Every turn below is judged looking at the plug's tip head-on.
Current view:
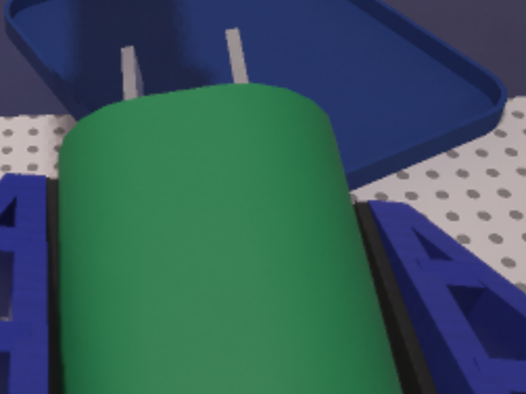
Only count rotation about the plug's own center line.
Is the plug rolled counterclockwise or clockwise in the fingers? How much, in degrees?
Clockwise, 19 deg
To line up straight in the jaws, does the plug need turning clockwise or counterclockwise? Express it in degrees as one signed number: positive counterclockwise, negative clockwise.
19
